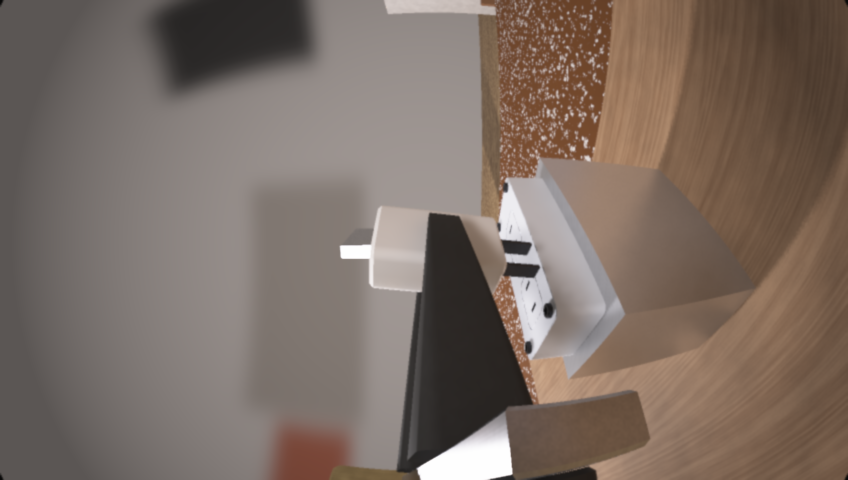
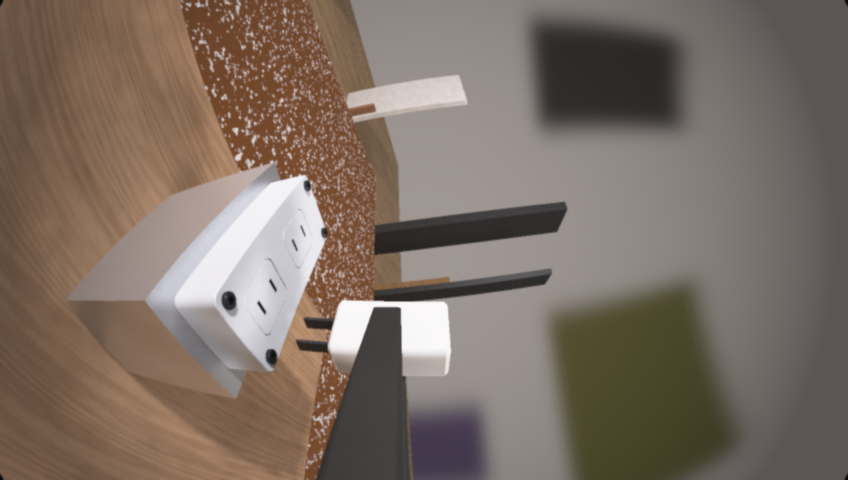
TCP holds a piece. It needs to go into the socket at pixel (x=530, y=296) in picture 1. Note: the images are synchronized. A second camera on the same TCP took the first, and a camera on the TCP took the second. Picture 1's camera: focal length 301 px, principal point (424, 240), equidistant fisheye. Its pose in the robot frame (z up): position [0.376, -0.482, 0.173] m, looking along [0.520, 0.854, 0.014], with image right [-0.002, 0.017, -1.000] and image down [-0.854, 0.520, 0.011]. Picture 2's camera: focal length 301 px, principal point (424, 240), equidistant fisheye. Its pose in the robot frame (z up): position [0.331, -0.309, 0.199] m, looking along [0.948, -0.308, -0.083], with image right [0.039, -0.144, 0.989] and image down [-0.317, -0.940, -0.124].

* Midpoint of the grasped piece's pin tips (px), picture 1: (533, 260)
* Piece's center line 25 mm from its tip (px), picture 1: (475, 254)
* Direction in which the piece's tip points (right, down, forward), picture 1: [0.99, 0.10, 0.09]
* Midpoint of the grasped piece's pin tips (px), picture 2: (301, 333)
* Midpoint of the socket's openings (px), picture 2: (267, 296)
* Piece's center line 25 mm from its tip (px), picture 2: (355, 337)
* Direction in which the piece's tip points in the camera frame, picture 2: [-1.00, 0.00, 0.00]
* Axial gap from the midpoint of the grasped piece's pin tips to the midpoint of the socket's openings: 4.6 mm
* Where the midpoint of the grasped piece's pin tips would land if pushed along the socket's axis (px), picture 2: (292, 333)
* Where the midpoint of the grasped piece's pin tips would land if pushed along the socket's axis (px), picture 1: (543, 259)
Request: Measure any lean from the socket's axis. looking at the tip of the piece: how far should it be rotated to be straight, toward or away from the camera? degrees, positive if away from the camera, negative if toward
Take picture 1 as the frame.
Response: -7°
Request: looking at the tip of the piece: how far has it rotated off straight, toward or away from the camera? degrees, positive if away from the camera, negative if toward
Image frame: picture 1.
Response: +7°
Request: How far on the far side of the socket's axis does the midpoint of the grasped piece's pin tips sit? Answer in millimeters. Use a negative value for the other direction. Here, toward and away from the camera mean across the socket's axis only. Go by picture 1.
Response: -18.2
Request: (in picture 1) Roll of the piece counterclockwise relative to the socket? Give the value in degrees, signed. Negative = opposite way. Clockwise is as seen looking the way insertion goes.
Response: 0
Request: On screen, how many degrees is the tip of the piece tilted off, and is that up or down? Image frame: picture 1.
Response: 5°, down
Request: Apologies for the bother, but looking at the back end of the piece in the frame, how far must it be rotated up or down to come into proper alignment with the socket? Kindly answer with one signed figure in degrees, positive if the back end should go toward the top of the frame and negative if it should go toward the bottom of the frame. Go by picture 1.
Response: -5°
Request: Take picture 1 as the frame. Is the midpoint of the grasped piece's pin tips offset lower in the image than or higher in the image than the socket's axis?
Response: Higher
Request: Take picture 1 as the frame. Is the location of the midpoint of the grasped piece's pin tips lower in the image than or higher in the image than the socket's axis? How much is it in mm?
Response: 15.7 mm higher
